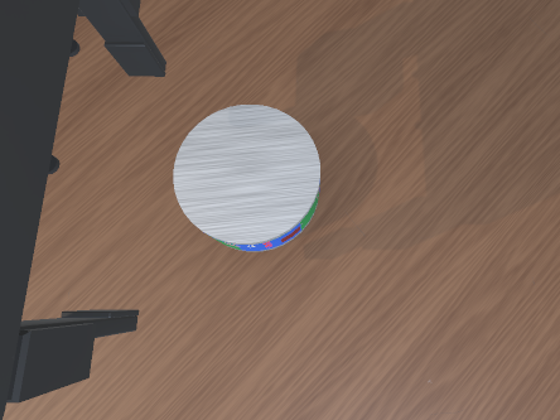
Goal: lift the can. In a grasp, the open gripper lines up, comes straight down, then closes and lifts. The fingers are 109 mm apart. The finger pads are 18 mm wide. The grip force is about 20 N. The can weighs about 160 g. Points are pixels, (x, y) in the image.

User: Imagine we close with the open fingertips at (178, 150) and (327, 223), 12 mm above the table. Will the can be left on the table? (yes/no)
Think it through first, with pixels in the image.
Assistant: Way in: clear.
The fingers overlap it by 23 mm from their tips.
Width at the pads: 84 mm
Once gripped, the pads press on it head-on.
Weight: about 160 g
Center of mass: (252, 180), 3 mm horizontally from the middle of where it's gripped
The pads can hold that.
Answer: no
